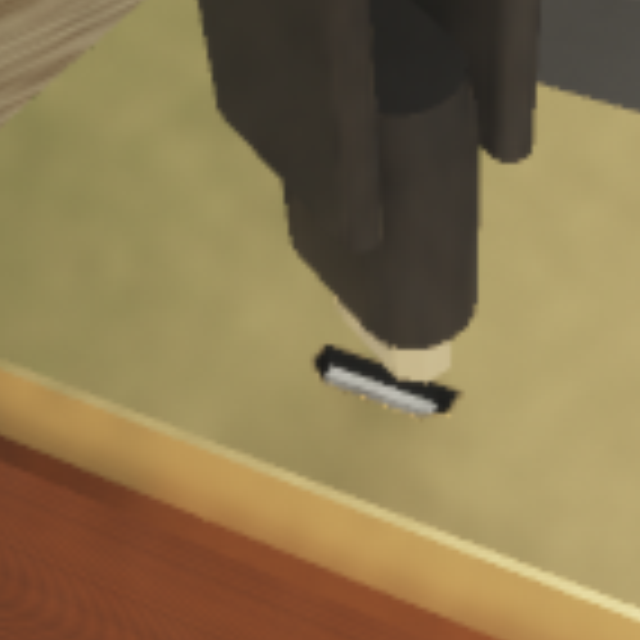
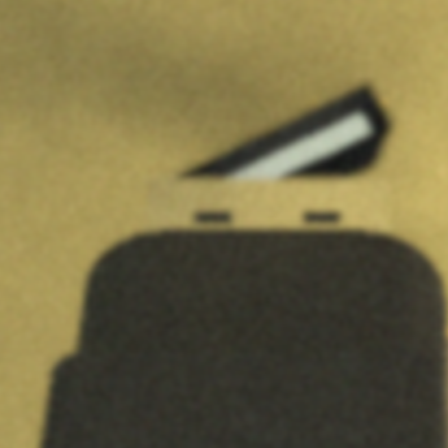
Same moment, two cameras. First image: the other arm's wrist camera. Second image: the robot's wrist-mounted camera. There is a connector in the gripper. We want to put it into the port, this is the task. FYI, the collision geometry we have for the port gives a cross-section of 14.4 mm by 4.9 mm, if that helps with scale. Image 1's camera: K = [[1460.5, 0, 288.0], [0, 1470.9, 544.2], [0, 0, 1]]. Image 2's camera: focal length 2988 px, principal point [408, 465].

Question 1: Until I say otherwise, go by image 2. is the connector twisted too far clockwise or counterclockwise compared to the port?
clockwise
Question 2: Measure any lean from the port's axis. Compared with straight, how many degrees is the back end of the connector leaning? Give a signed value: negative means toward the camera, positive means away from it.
+8.6°
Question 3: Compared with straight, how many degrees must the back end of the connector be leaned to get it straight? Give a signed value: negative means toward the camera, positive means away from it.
-8.6°
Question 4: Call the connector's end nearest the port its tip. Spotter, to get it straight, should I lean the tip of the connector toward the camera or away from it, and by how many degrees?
Away from the camera, 8.6°
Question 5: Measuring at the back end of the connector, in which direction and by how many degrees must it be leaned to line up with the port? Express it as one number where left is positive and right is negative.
+8.5°
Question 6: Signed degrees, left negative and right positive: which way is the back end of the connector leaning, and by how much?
+8.5°
